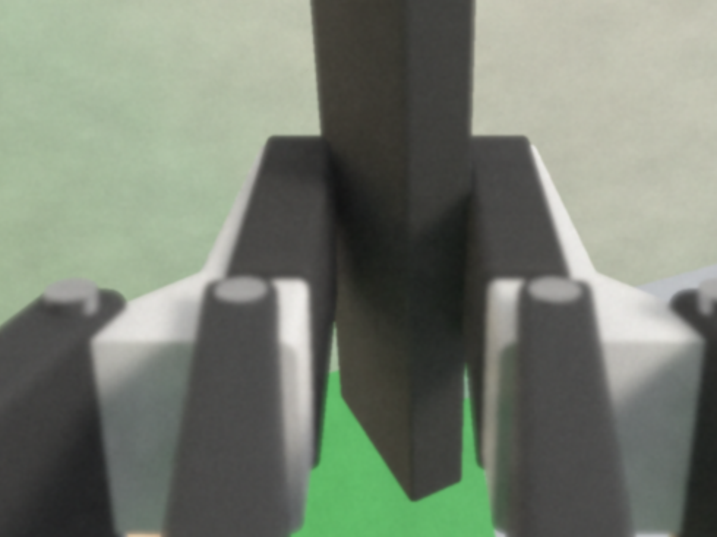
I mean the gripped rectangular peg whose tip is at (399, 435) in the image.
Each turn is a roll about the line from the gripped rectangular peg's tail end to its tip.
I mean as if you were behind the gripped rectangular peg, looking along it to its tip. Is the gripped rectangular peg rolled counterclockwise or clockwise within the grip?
Counterclockwise
